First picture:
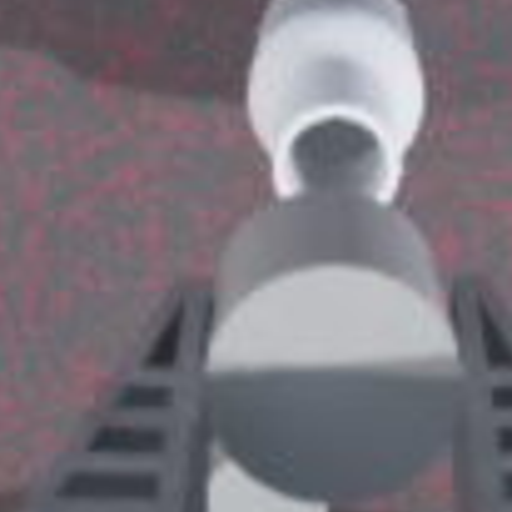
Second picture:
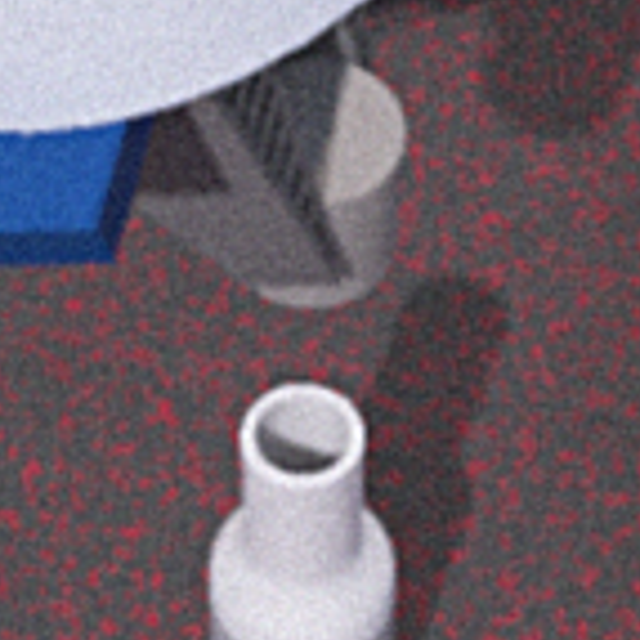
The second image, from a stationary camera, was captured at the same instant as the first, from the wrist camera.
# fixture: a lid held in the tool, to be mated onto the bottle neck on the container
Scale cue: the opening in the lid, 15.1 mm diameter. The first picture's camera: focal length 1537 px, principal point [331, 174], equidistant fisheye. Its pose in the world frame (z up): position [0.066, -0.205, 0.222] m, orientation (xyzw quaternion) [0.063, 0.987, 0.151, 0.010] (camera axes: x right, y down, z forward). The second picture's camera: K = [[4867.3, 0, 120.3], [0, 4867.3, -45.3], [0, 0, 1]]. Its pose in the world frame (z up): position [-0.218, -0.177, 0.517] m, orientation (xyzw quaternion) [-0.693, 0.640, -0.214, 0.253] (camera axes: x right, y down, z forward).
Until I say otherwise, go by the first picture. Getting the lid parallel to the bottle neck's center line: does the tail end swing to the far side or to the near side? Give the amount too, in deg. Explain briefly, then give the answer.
If it were straight, the lid would be seen about 22° from end-on
It's seen about 20° from end-on
Its tail end leans 22 - 20 = 2° to the near side, so its leading end points to the far side
So: far side, 2°
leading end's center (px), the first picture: [327, 294]
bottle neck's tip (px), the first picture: [336, 167]
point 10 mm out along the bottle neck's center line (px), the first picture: [336, 197]
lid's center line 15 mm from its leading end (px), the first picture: [332, 367]
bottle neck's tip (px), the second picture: [302, 435]
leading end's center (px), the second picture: [310, 235]
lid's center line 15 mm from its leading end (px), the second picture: [314, 153]
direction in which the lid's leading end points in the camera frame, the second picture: [0.00, 0.60, 0.80]
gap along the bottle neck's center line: 36.5 mm
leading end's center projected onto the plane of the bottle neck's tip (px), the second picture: [309, 430]
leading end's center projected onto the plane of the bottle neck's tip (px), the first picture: [328, 161]
